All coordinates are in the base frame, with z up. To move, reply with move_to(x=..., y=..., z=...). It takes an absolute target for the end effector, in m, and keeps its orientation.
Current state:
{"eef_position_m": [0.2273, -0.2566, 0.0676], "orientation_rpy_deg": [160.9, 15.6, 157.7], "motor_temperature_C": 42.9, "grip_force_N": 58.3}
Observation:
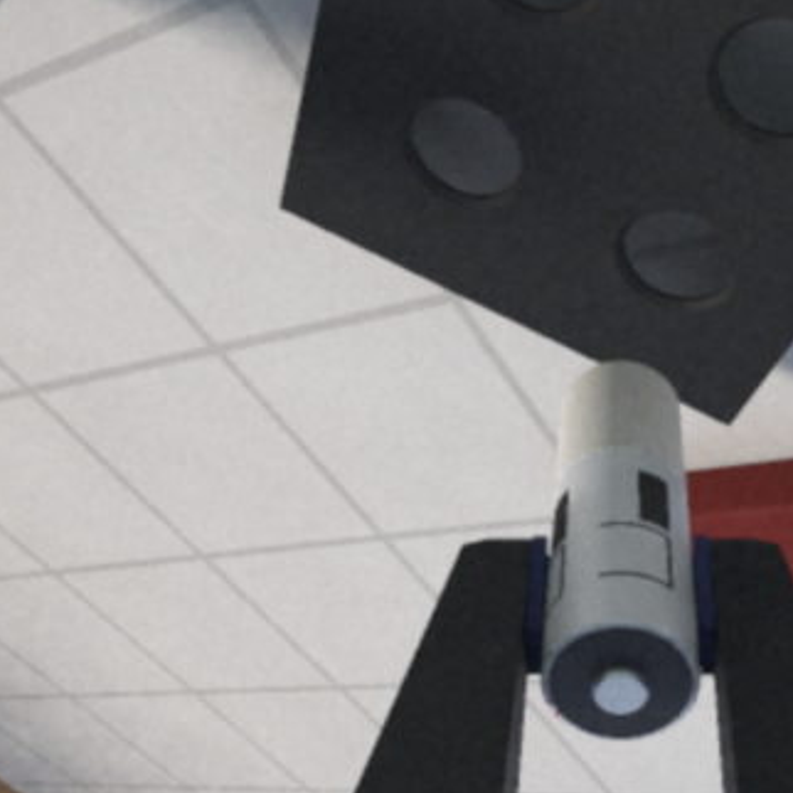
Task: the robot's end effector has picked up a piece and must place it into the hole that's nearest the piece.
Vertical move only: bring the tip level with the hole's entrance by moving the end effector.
move_to(x=0.2273, y=-0.2566, z=0.0420)

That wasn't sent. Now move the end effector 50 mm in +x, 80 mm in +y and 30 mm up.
move_to(x=0.2773, y=-0.1766, z=0.0976)

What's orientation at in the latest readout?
[160.9, 15.6, 157.7]
